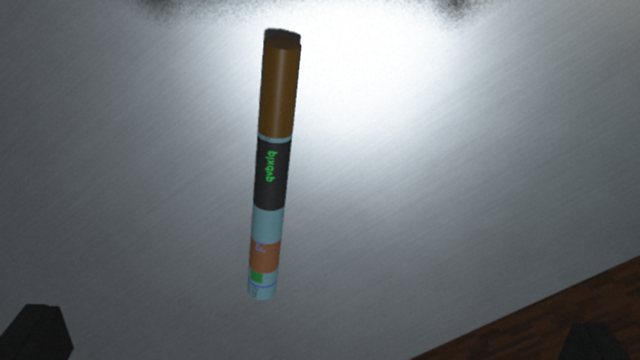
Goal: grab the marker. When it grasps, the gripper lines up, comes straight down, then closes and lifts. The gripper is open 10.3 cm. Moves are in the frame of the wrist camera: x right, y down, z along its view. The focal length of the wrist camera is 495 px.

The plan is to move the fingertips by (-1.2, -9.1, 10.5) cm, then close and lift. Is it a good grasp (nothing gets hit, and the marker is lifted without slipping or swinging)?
Yes.
